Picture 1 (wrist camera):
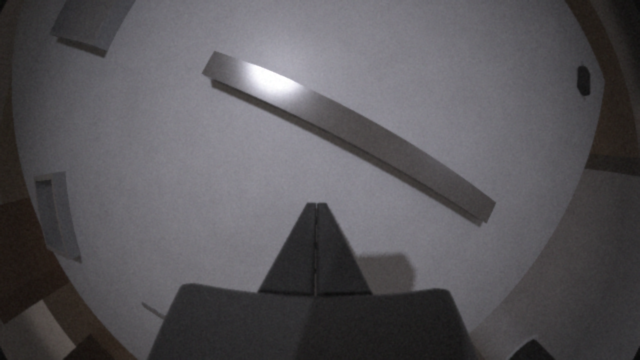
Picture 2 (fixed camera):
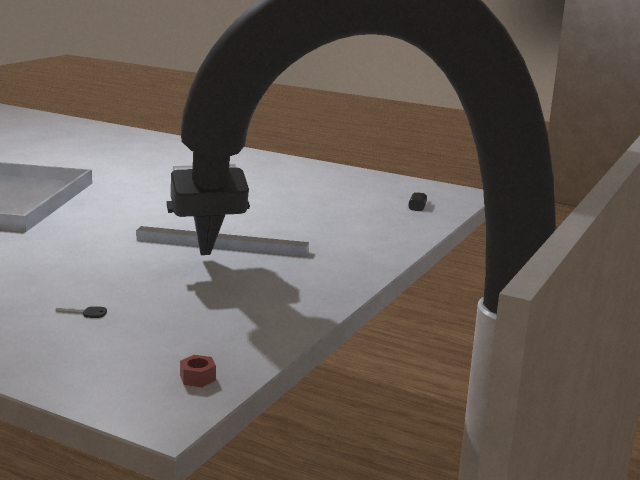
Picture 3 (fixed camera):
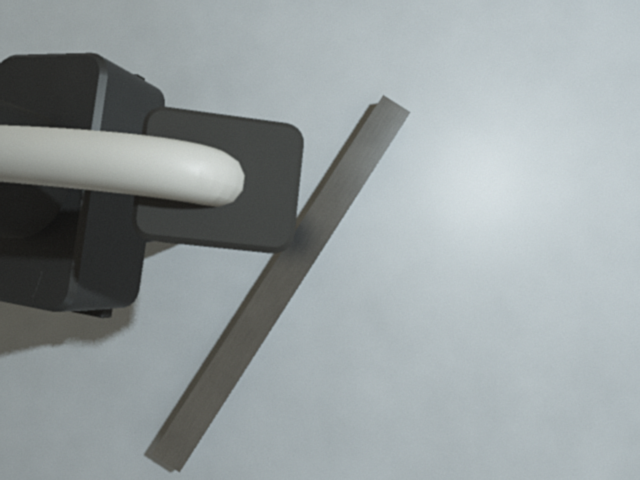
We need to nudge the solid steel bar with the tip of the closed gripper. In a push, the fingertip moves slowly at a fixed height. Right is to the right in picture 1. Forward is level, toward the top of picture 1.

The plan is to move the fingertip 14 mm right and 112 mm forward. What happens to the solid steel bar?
It slides, and turns clockwise by about 25° (seen from above).
